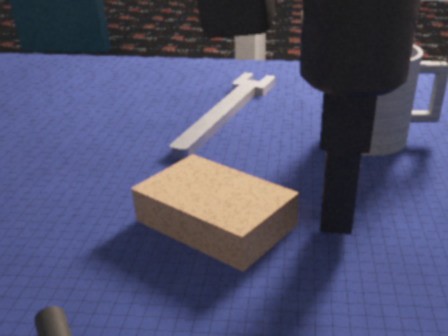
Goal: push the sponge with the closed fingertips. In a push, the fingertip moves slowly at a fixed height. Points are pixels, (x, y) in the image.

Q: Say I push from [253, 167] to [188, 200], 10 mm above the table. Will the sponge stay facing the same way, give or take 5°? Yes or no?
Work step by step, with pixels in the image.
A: In the image, it goes mostly left.
The center of mass is at [215, 207]. Projected to the push's height, it's at [215, 212].
The push's line passes above the center of mass.
Pushing left, above the center of mass, turns it counterclockwise.
Answer: No
